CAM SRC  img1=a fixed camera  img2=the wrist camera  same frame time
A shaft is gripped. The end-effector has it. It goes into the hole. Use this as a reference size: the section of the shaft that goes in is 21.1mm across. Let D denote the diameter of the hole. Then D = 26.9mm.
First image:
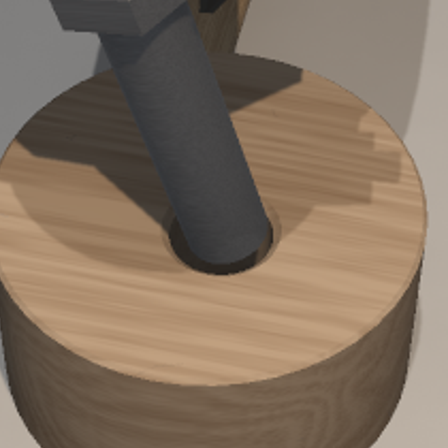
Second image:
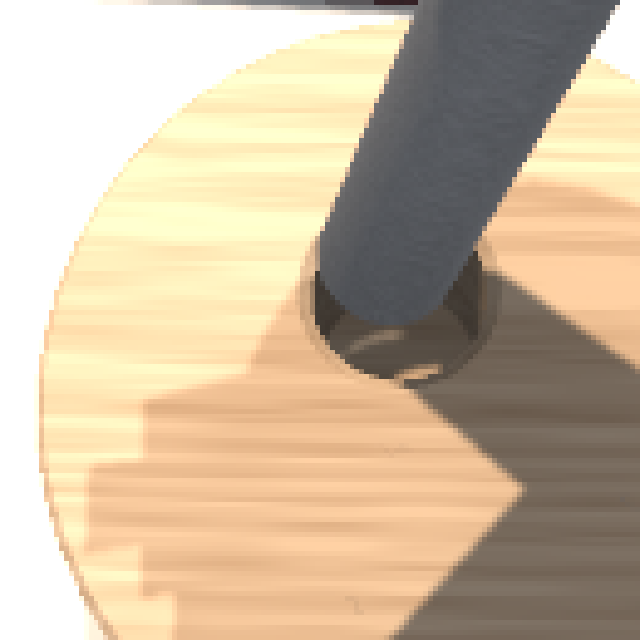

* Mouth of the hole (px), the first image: [221, 229]
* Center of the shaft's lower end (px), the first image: [227, 230]
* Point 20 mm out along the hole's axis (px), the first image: [221, 177]
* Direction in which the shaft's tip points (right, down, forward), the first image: [0.17, 0.62, 0.77]
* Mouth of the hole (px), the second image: [400, 287]
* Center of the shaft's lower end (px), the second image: [385, 258]
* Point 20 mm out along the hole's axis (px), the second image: [401, 231]
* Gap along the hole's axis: 3.7 mm
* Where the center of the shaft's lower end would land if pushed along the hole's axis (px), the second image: [385, 268]
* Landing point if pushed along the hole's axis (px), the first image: [227, 239]

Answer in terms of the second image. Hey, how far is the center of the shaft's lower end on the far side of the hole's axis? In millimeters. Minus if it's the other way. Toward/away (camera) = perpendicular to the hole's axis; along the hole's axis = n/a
+3.0

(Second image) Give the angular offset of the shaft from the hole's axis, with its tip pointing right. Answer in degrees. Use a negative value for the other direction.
-14

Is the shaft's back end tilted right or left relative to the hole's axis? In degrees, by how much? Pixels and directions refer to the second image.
14° right

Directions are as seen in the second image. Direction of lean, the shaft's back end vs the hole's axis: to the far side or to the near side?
Far side

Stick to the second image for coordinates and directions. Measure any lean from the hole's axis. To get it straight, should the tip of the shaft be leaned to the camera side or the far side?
Lean it 5° to the far side.

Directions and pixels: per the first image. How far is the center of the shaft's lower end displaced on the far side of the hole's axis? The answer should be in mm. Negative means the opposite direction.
-3.4
